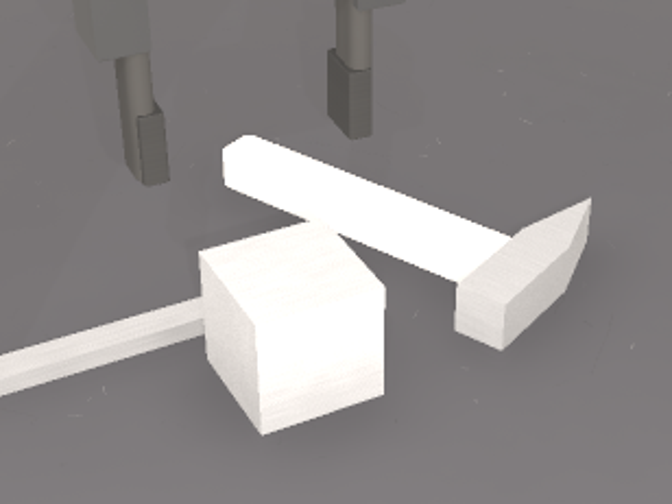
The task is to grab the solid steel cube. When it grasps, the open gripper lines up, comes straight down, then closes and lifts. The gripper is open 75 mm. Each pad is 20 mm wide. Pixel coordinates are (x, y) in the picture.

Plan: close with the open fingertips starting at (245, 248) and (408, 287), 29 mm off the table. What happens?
It slips out as the fingers close.
